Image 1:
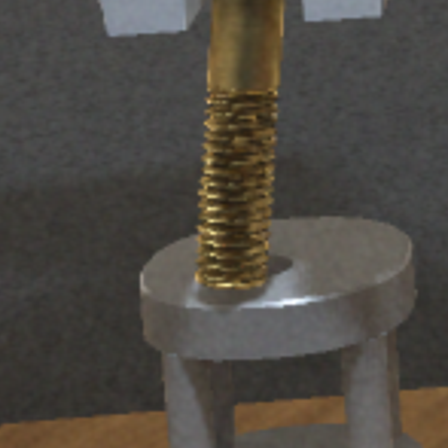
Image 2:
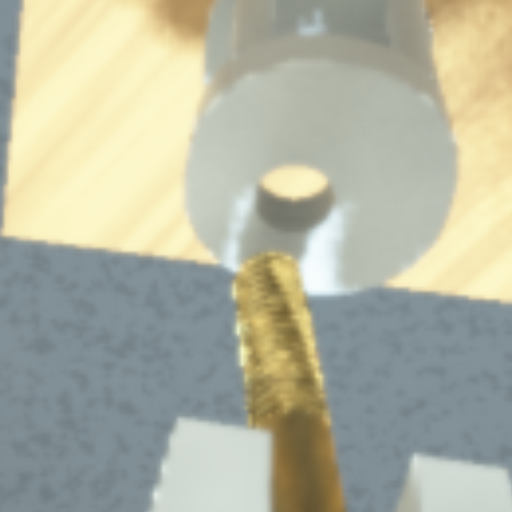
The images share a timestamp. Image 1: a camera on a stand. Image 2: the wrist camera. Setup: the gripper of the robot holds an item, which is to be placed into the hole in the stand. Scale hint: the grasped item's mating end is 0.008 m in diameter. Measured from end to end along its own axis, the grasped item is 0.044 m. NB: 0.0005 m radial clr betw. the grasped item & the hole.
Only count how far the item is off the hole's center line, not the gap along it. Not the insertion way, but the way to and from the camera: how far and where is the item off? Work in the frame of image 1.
9.4 mm too close to the camera

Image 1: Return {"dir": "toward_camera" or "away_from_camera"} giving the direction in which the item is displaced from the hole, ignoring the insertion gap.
{"dir": "toward_camera"}

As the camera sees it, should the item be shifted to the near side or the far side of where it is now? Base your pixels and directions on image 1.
the far side

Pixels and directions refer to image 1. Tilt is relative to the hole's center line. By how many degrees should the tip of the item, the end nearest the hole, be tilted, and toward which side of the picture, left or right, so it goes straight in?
7° to the right

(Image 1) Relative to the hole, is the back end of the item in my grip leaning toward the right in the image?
Yes

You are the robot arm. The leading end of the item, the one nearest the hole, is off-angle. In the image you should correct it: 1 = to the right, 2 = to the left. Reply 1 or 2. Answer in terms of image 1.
1

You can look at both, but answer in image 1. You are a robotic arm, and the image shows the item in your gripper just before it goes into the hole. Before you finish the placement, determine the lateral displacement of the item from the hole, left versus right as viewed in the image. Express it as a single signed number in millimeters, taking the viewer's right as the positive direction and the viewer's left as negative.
-2.4 mm

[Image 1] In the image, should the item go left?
No

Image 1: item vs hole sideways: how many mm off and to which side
2.4 mm, left
